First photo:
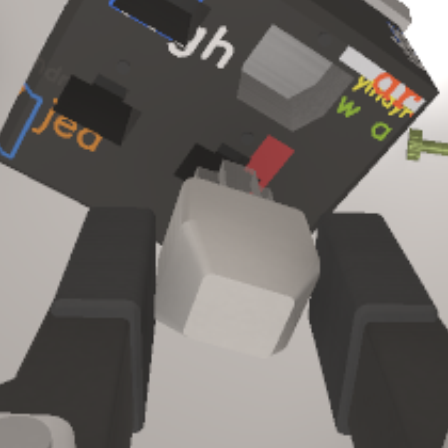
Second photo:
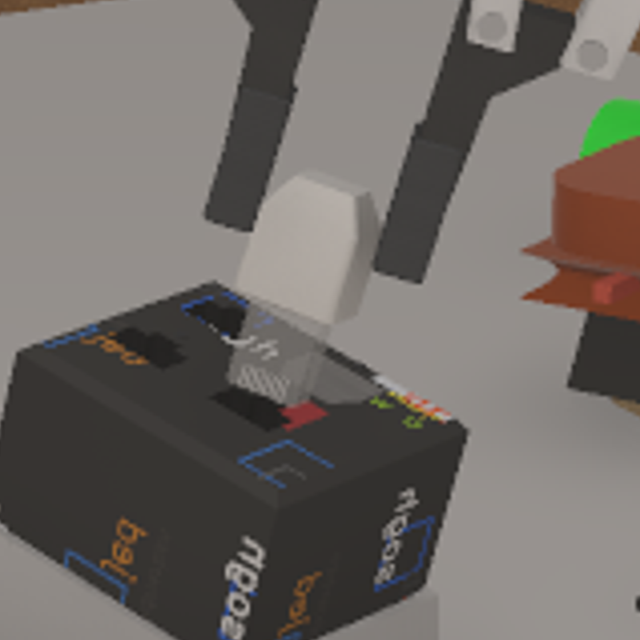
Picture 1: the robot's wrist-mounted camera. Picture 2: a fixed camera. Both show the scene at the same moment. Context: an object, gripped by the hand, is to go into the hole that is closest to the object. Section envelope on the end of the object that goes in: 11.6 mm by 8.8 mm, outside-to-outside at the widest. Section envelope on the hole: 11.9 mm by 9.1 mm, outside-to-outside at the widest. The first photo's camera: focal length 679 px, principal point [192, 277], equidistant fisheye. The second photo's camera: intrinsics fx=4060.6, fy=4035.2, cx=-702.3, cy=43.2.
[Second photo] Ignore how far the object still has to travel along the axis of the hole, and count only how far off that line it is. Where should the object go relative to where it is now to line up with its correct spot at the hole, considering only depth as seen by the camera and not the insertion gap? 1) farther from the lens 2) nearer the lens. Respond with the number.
1
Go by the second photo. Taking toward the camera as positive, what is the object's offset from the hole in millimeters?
0.9 mm
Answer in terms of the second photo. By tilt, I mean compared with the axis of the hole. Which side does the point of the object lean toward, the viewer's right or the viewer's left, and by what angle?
The viewer's left, 3°
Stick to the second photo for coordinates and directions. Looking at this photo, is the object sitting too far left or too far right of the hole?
It's sitting too far right.
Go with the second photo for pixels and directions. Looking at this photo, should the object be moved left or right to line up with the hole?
It should be moved left.
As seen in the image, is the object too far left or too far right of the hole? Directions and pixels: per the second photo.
Too far right
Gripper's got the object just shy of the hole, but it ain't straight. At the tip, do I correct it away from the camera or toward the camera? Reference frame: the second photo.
Away
